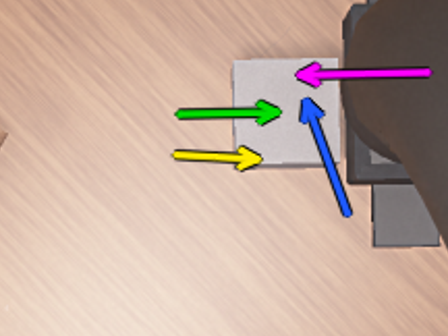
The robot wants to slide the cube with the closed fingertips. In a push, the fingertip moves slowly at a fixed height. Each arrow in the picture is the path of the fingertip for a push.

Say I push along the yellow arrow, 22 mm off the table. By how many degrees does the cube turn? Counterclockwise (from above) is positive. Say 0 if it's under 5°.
15
